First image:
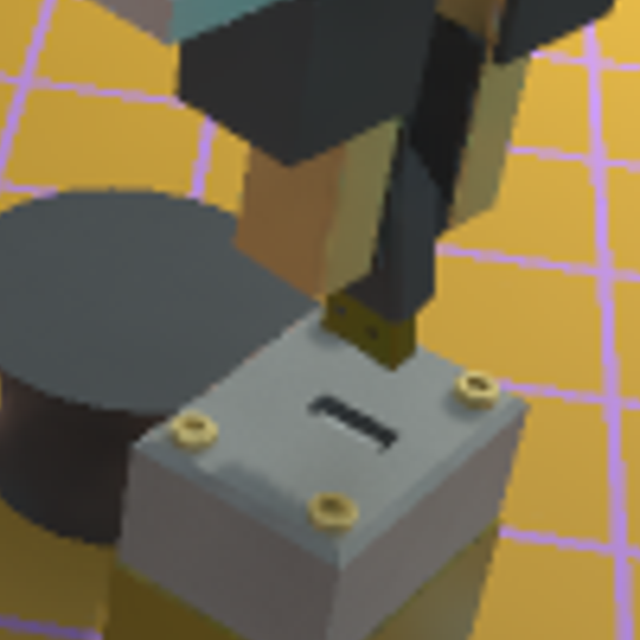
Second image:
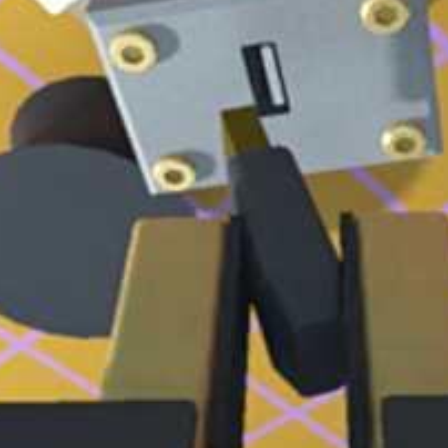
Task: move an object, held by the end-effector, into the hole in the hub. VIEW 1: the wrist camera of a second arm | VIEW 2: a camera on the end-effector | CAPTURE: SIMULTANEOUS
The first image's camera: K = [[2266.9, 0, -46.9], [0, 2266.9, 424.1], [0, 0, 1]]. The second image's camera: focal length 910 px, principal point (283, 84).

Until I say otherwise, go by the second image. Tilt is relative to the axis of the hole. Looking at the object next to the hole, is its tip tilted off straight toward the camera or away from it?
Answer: Its tip is tilted off away from the camera.
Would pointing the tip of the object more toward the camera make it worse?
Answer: No
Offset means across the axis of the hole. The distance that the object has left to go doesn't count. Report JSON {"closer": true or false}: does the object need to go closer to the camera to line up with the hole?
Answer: {"closer": true}
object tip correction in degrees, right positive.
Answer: 15
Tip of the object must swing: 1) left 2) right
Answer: 2
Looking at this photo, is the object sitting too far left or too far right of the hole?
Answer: It's sitting too far left.
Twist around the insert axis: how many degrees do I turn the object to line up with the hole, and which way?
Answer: 8°, counterclockwise
